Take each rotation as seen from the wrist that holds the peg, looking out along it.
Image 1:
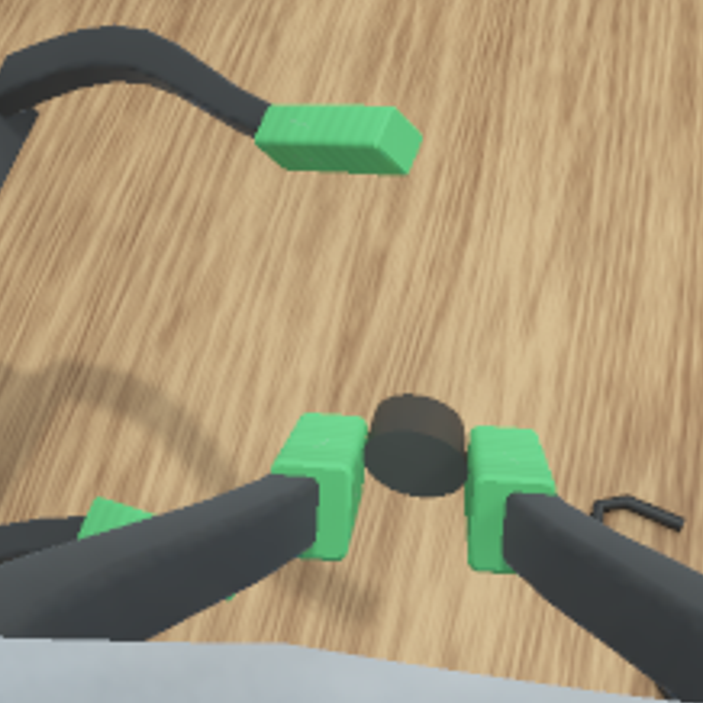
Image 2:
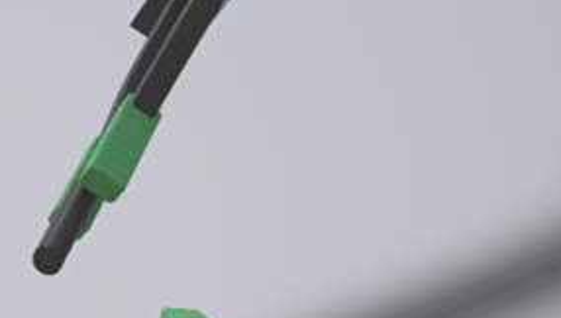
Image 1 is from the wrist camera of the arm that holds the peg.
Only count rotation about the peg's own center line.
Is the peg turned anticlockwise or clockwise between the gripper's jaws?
clockwise
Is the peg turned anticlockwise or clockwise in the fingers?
clockwise
